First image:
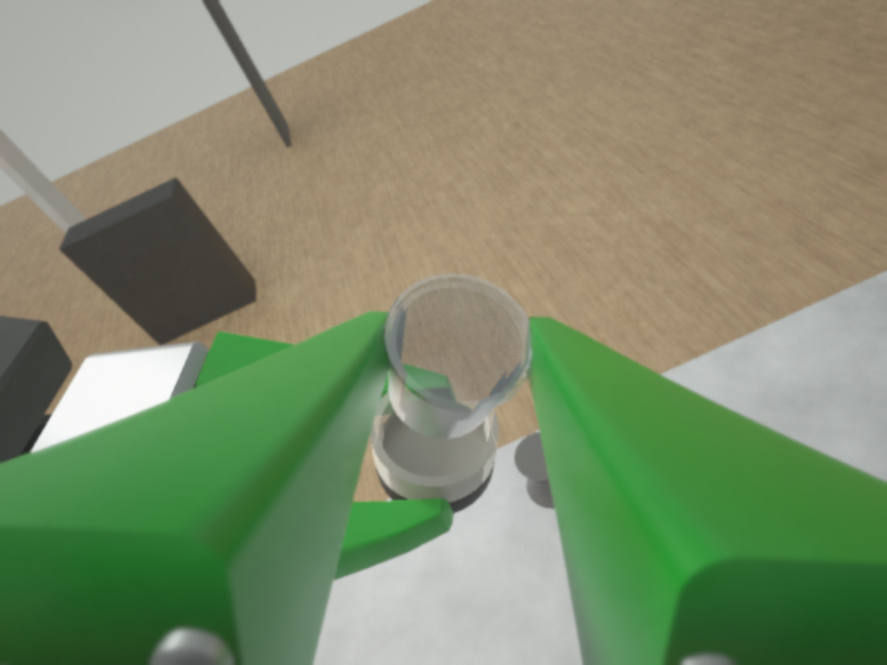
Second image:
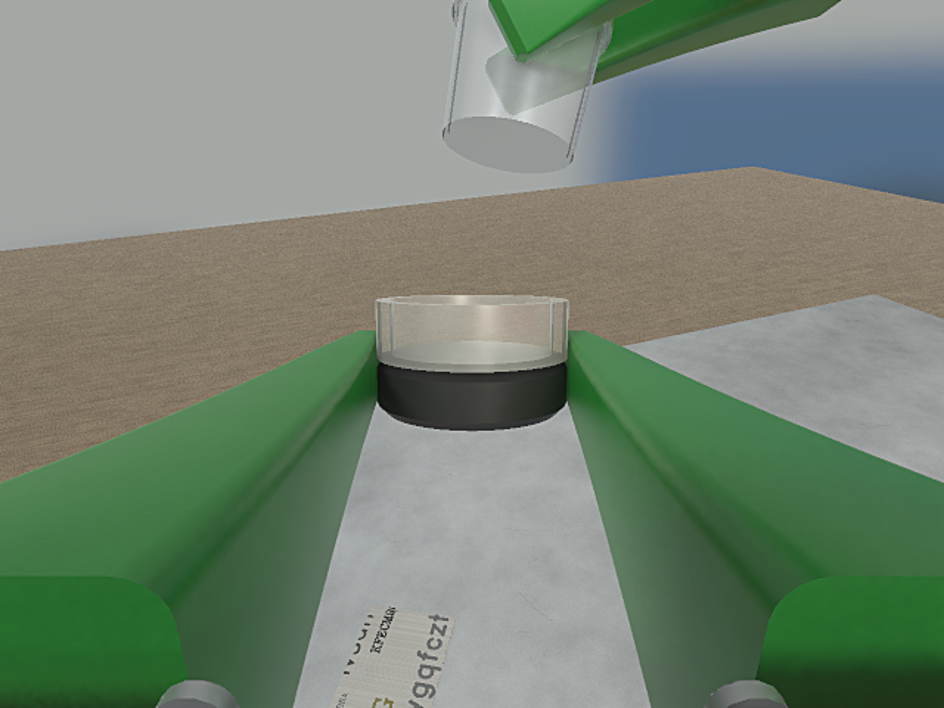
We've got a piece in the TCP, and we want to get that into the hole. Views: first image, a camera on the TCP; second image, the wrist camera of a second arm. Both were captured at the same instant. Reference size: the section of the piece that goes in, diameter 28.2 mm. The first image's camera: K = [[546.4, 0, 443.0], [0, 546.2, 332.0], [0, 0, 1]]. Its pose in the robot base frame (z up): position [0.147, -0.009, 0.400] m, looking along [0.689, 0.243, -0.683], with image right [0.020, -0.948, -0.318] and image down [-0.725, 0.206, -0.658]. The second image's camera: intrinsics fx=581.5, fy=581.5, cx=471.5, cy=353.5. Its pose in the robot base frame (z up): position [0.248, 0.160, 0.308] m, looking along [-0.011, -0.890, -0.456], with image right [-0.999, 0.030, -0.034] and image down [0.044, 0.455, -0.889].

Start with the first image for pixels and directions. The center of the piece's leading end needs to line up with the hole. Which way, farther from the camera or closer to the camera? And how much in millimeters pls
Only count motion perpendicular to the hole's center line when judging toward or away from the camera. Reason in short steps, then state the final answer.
The first image: leading end at (441, 387), hole at (434, 426)
The second image: leading end at (507, 147), hole at (472, 299)
Let g be the gap along the axis, d the offset away from the first image's camera, and s the offset to the right in the first image
s ≈ 2.2 mm
In the first image it looks 10.1 mm out along the axis: 0.52 g + 0.85 d - 0.01 s = 10.1
In the second image it looks 32.0 mm out along the axis: 1.0 g + 0.05 s = 32.0
Solving: g = 31.9 mm, d = -7.6 mm
=> Farther, 7.6 mm

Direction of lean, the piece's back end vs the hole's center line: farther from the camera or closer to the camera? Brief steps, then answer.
Leading end at (441, 387)
20 mm back along its center line: (455, 353)
If it were straight, that would be at (440, 339)
The difference has a component of 12.9 px closer to the camera
At about 3.24 px/mm, that's 12.9 / 3.24 = 4.0 mm
Its back end leans asin(4.0 / 20) = 12° that way, so its leading end points farther from the camera
=> Closer

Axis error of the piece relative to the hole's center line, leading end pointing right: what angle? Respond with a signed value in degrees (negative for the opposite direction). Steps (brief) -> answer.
Leading end at (441, 387)
20 mm back along its center line: (455, 353)
If it were straight, that would be at (440, 339)
The difference has a component of 13.7 px right
At about 4.21 px/mm, that's 13.7 / 4.21 = 3.3 mm
Its back end leans asin(3.3 / 20) = 9° that way, so its leading end points left
=> -9
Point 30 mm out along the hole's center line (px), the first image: (432, 369)
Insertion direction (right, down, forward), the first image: [0.00, 0.66, 0.75]
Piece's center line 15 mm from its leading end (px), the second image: (520, 79)
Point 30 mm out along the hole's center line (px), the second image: (472, 154)
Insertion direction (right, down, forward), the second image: [0.00, 0.99, 0.15]
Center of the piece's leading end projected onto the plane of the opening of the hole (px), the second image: (506, 298)
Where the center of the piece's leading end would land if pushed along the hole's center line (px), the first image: (441, 447)
